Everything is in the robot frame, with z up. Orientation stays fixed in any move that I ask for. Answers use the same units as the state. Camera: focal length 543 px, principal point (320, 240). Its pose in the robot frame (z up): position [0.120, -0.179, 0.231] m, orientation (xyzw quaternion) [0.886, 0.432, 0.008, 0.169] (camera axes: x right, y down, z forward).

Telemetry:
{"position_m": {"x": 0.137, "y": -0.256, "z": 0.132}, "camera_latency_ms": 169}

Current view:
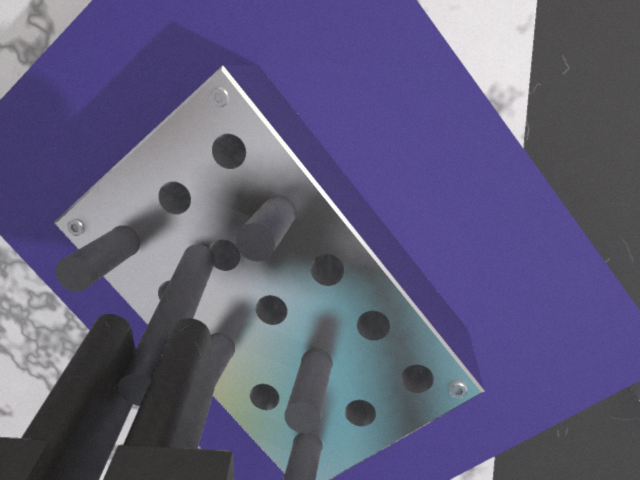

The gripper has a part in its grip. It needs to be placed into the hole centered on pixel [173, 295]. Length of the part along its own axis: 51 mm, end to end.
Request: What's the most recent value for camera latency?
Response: 169 ms

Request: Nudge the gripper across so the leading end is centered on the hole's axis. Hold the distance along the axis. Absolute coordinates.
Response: {"x": 0.141, "y": -0.271, "z": 0.132}

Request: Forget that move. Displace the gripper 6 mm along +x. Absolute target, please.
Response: {"x": 0.143, "y": -0.256, "z": 0.132}
